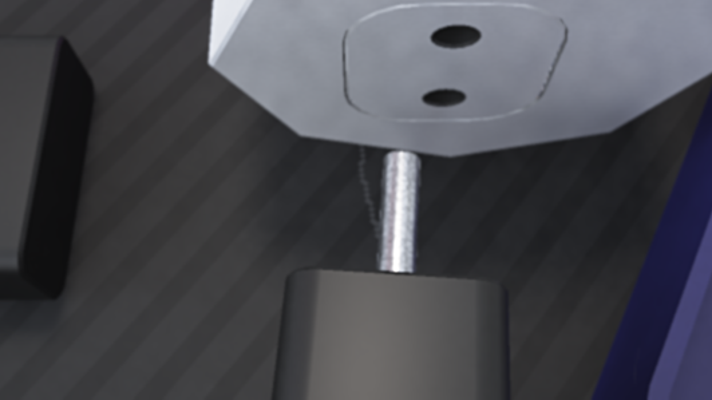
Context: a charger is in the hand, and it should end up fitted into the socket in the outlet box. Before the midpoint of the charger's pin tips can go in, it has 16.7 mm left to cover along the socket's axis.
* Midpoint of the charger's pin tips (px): [399, 188]
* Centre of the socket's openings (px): [449, 69]
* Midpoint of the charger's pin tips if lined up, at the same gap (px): [456, 185]
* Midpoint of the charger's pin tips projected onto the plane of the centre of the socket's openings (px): [395, 72]

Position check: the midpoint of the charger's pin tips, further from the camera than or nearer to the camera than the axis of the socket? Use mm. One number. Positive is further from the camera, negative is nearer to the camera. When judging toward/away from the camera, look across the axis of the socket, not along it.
0.2

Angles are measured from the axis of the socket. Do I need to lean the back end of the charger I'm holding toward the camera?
No.

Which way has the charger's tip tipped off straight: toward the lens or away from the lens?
Away from the lens, by 6°.

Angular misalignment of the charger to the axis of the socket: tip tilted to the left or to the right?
Right

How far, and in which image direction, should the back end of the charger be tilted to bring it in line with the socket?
4° to the right
